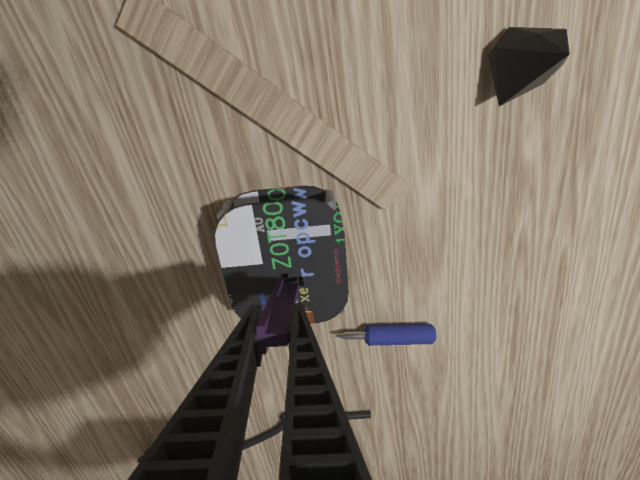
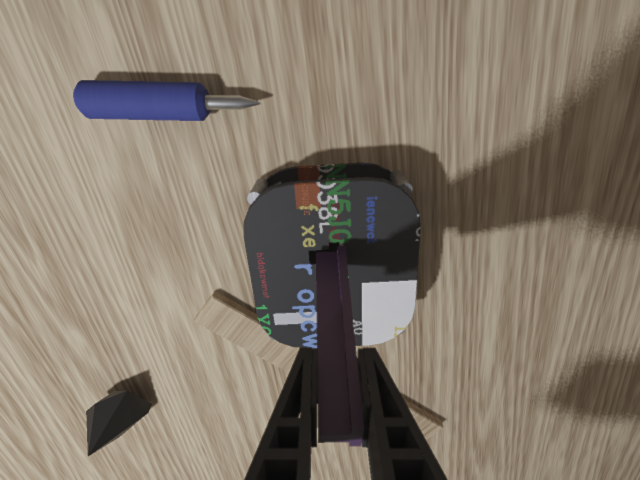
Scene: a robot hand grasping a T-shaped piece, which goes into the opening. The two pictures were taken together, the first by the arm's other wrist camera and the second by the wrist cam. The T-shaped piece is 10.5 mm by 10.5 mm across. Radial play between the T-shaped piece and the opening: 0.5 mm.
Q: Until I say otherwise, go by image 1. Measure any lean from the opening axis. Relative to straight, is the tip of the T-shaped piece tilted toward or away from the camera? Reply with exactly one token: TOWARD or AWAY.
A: AWAY

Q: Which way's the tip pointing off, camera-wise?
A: Away from the camera.

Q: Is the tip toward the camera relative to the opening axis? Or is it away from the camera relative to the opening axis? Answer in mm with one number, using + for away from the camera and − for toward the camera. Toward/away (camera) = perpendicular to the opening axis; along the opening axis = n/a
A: +1.8

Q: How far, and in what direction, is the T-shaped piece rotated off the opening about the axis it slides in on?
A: 4 degrees clockwise

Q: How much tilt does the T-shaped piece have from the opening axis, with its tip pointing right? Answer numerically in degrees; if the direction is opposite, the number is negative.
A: +3

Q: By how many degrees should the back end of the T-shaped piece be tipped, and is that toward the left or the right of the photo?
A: 3°, toward the right.
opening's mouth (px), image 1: [292, 282]
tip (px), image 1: [288, 287]
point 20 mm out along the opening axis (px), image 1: [290, 304]
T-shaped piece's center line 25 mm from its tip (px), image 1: [283, 304]
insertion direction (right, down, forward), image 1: [-0.02, -0.44, 0.90]
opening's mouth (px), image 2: [324, 256]
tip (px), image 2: [330, 256]
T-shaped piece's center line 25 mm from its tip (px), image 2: [333, 313]
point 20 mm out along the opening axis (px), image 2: [325, 286]
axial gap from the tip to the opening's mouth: 2.8 mm
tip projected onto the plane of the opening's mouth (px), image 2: [330, 253]
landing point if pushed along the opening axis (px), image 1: [288, 284]

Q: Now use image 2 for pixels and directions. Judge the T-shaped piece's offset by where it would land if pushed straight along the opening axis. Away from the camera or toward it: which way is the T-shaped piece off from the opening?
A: toward

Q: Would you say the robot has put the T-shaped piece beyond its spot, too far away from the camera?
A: No
